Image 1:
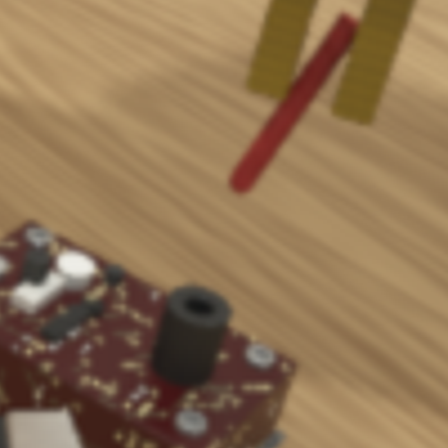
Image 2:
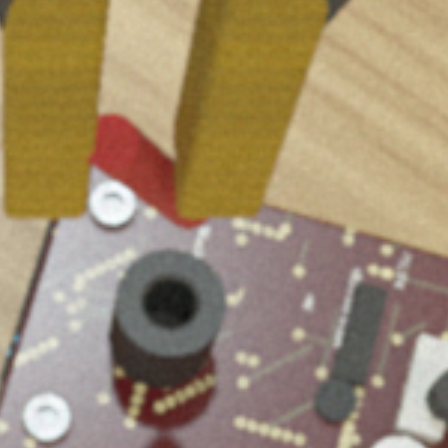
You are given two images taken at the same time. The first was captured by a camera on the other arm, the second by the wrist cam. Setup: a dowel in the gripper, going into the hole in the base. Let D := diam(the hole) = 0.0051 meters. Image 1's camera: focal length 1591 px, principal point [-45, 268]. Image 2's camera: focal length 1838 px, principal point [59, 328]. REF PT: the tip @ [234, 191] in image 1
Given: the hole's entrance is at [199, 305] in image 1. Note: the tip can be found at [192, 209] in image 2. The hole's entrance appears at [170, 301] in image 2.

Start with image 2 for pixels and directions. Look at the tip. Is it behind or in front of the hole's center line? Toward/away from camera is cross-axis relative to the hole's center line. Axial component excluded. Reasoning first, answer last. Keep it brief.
Image 2: tip at [192, 209], hole at [170, 301]
Image 1: tip at [234, 191], hole at [199, 305]
Let g be the gap along the axis, d the offset away from image 2's camera, and s the offset to the right in image 2
s ≈ -0.4 mm
In image 2 it looks 8.3 mm out along the axis: 0.3 g + 0.95 d = 8.3
In image 1 it looks 18.8 mm out along the axis: 0.82 g - 0.54 d + 0.19 s = 18.8
Solving: g = 23.8 mm, d = 1.2 mm
=> behind
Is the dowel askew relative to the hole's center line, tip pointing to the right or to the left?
right
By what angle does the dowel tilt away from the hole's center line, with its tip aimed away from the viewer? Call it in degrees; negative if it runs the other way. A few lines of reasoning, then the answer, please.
Tip at [192, 209]
30 mm back along its center line: [117, 148]
If it were straight, that would be at [233, 67]
The difference has a component of 99.6 px toward the viewer
At about 12.96 px/mm, that's 99.6 / 12.96 = 7.7 mm
Its back end leans asin(7.7 / 30) = 15° that way, so its tip points away from the viewer
=> 15
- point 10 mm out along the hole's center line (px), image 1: [214, 257]
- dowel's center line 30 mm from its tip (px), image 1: [343, 33]
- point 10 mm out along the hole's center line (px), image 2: [179, 270]
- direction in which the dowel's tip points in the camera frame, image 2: [0.25, 0.08, 0.97]
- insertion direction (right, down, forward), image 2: [-0.03, 0.28, 0.96]
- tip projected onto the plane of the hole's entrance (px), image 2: [169, 289]
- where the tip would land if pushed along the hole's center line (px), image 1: [198, 309]
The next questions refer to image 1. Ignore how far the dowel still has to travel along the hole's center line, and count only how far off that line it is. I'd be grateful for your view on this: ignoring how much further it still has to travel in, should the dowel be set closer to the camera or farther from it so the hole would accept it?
farther
